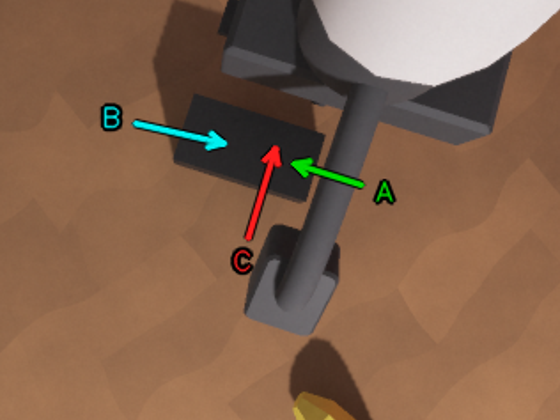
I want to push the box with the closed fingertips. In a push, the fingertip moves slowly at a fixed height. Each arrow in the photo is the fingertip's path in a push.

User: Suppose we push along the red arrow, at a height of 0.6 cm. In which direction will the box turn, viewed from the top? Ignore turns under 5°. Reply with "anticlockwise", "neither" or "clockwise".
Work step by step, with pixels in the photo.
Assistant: The push goes from (248, 237) to (275, 148).
In the photo, it goes mostly up.
The center of mass is at (247, 149).
The push's line passes right of the center of mass.
Pushing up, right of the center of mass, turns it counterclockwise.
Answer: anticlockwise
